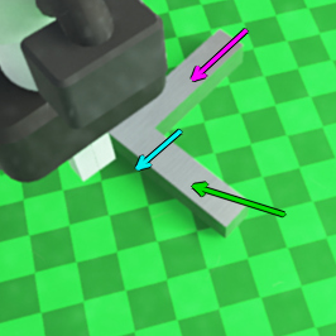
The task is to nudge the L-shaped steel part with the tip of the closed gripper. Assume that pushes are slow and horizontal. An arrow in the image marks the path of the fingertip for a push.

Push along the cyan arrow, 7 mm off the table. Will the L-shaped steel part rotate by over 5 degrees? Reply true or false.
false
